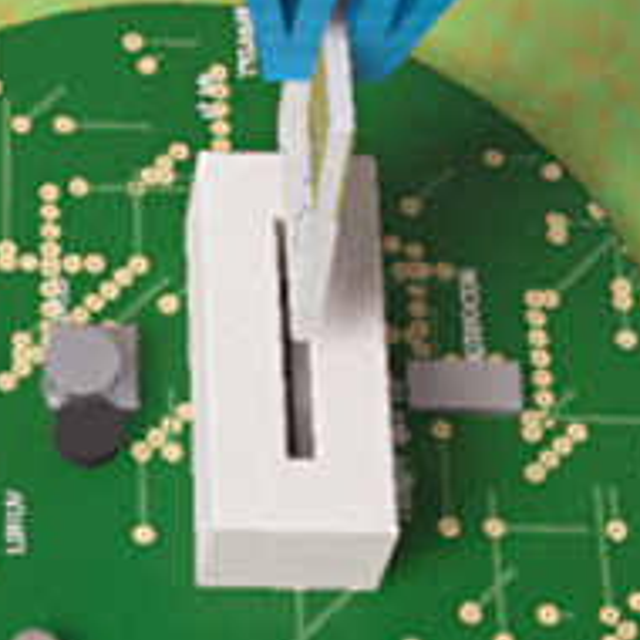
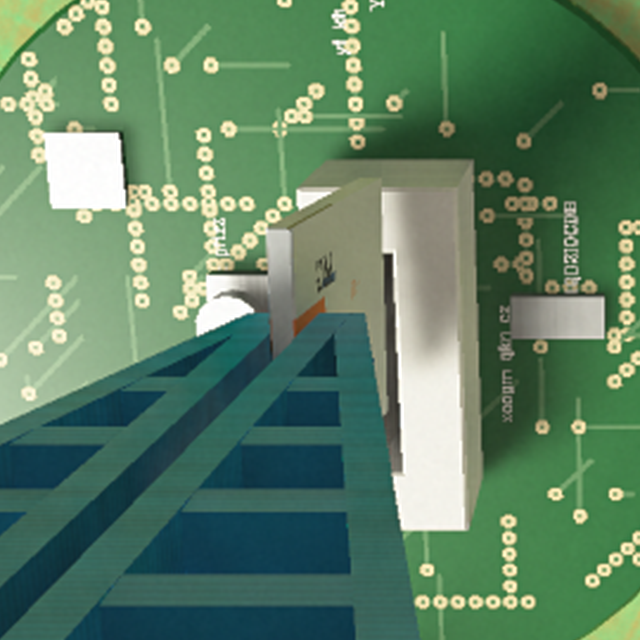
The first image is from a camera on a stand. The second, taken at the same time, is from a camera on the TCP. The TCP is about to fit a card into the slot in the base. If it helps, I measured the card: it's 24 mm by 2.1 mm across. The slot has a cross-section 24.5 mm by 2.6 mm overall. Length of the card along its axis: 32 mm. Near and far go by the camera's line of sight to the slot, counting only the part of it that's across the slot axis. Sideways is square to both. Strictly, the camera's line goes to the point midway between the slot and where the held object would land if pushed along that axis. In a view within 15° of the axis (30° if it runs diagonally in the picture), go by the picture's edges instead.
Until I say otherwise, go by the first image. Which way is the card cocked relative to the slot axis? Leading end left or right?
right

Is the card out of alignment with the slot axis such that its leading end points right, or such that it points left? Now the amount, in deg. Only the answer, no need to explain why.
right, 3 deg

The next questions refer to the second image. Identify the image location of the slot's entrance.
(385, 365)

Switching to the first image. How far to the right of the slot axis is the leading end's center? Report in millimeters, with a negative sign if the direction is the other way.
-2.5

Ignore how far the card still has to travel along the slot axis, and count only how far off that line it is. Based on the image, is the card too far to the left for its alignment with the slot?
Yes

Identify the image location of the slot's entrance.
(296, 334)

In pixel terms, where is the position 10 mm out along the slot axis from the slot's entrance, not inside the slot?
(311, 283)

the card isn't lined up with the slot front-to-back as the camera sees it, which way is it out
back, away from the camera

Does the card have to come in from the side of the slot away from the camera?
Yes

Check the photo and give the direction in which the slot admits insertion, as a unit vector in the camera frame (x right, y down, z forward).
[-0.01, 0.46, 0.89]

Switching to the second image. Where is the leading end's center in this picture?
(374, 295)

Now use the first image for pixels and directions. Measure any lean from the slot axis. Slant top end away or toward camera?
toward

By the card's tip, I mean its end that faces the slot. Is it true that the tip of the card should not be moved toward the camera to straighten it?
Yes

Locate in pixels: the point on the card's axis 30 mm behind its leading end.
(330, 24)

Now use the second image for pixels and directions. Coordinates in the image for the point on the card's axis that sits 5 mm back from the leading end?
(363, 305)

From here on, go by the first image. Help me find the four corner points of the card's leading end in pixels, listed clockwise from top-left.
(278, 123), (301, 123), (316, 341), (292, 341)

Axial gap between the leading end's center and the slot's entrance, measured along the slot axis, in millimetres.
3.5 mm

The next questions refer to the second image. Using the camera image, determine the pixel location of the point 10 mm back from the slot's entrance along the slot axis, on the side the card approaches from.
(366, 401)

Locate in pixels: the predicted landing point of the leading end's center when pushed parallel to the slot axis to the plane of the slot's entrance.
(380, 285)

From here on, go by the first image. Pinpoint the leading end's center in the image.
(297, 229)

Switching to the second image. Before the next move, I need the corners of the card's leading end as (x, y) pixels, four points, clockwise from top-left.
(360, 177), (381, 177), (387, 410), (367, 410)

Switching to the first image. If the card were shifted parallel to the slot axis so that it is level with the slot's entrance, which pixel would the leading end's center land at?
(292, 248)

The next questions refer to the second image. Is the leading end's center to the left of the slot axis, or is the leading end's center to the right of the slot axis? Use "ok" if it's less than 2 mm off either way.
left

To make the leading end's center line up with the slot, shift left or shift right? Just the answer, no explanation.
right
